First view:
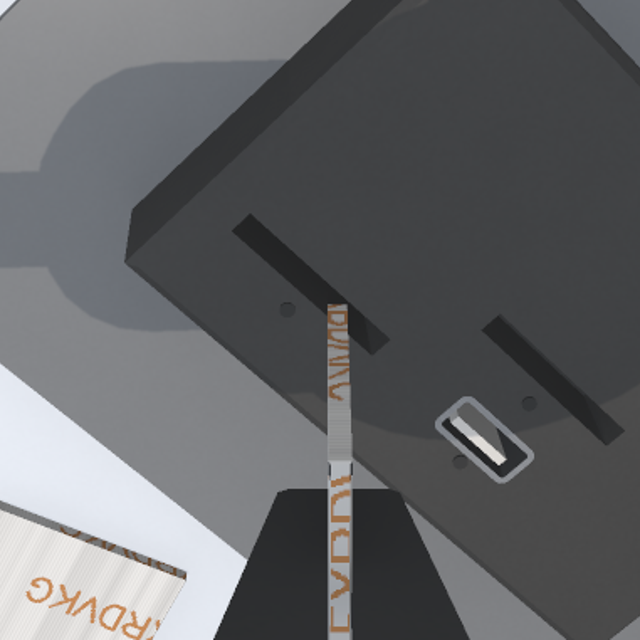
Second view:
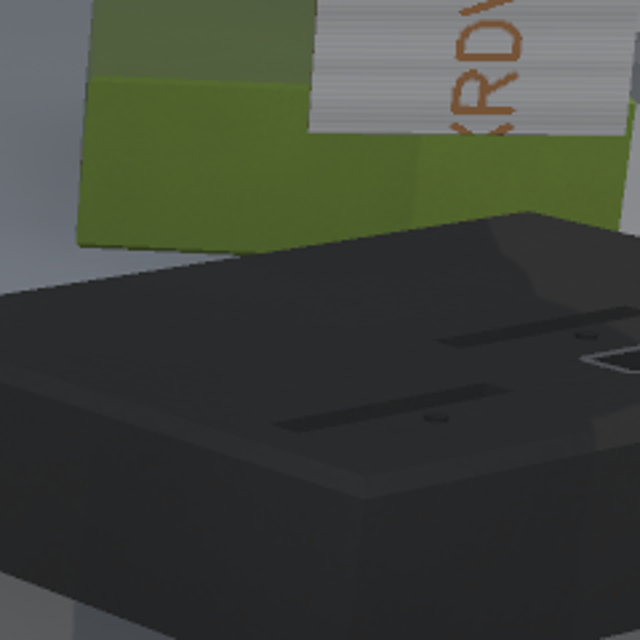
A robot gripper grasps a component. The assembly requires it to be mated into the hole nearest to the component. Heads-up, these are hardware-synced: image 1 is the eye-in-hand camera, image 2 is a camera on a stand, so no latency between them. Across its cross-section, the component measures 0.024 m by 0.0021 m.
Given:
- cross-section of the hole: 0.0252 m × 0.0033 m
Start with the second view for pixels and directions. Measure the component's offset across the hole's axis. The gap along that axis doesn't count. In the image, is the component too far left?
No
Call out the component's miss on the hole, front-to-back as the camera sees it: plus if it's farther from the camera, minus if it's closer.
+2 mm
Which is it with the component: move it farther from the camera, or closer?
Move it closer to the camera, 2 mm.
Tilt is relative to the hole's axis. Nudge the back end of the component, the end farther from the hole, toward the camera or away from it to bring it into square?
Away from it
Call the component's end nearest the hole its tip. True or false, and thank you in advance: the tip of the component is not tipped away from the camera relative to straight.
False
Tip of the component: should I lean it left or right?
Left.
